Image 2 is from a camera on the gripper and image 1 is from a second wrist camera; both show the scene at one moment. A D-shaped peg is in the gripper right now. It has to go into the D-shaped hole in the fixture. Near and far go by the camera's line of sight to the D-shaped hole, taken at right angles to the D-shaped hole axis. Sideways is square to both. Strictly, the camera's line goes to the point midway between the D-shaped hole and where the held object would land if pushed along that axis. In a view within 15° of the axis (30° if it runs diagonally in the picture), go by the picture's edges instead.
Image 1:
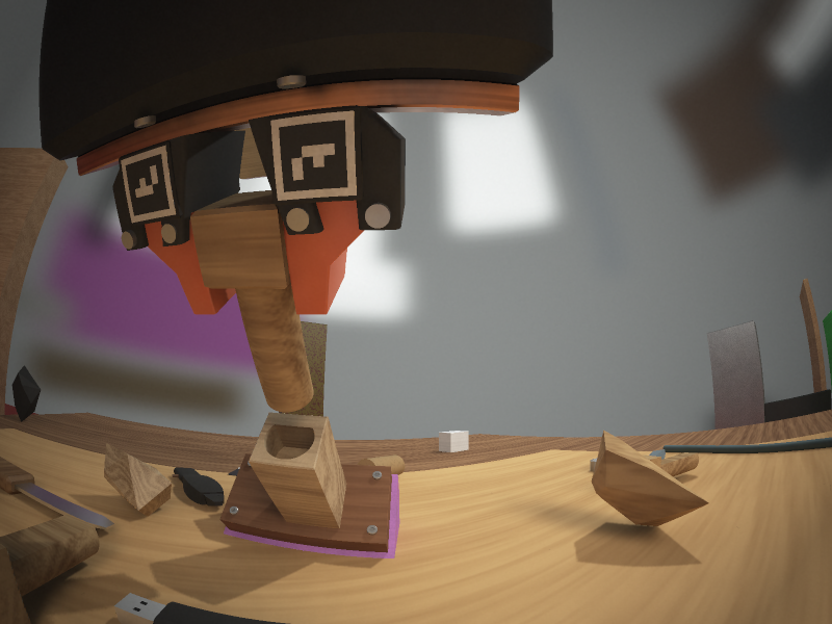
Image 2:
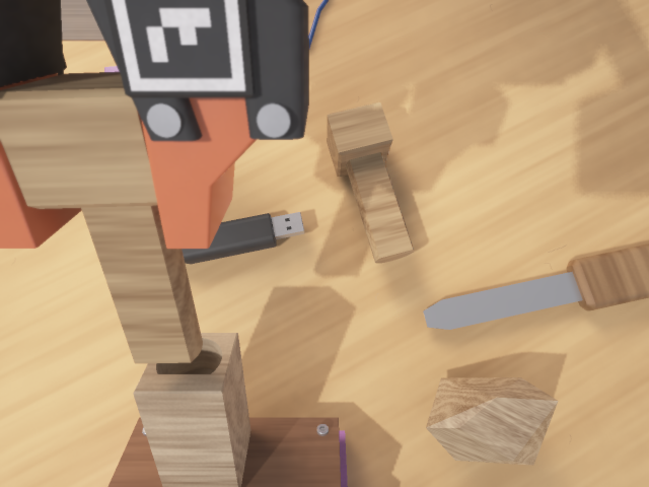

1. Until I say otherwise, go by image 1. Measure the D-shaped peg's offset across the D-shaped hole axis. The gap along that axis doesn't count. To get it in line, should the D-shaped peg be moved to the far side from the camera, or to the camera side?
To the camera side, 7 mm.

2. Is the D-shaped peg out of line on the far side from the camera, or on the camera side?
On the far side from the camera, 7 mm.

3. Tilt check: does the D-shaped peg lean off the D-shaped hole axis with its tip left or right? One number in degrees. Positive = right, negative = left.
-2

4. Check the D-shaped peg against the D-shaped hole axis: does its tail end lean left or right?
Right
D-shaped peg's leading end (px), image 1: (289, 394)
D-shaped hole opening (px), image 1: (289, 438)
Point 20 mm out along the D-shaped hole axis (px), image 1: (271, 392)
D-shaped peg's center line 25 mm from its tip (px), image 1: (272, 326)
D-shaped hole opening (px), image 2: (189, 359)
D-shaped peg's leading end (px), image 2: (169, 349)
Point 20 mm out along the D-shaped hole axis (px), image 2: (176, 298)
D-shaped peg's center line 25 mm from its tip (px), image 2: (143, 258)
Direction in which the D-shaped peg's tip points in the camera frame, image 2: [0.03, 0.87, 0.49]
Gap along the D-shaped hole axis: 11 mm
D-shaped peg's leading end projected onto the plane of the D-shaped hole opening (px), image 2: (177, 384)
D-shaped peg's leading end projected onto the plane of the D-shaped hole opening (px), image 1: (297, 419)
